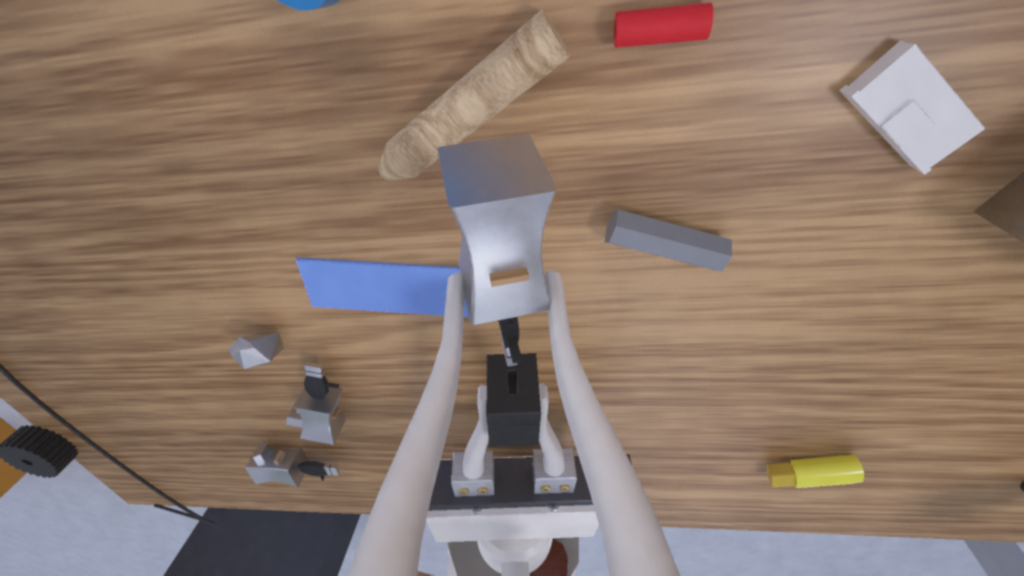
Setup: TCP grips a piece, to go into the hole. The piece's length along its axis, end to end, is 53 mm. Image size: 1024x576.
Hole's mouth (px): [512, 381]
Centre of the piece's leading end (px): [509, 353]
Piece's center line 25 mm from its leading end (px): [503, 284]
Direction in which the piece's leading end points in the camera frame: [0.05, 0.69, 0.72]
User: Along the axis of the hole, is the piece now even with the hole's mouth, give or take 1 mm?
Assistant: No
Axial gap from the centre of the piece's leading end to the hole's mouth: 29.9 mm
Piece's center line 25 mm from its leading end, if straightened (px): [508, 284]
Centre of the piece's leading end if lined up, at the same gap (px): [511, 322]
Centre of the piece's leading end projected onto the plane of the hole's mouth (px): [510, 410]
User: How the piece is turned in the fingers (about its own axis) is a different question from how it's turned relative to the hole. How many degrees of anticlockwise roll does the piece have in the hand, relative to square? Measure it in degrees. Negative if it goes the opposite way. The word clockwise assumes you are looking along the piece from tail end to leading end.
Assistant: 10
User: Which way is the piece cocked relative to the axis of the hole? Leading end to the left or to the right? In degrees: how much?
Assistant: 2° right
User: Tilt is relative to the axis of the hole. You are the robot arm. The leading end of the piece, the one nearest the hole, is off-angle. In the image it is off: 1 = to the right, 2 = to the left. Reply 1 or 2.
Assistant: 1
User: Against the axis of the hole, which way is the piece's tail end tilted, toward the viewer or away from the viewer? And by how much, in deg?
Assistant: 1° away
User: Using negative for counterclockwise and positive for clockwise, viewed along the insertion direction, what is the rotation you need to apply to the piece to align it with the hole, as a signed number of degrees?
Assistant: +10°
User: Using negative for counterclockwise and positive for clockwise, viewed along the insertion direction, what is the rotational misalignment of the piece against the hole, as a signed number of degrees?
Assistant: -10°
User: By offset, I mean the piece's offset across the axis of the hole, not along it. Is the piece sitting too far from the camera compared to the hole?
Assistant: No
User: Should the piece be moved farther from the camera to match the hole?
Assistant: Yes
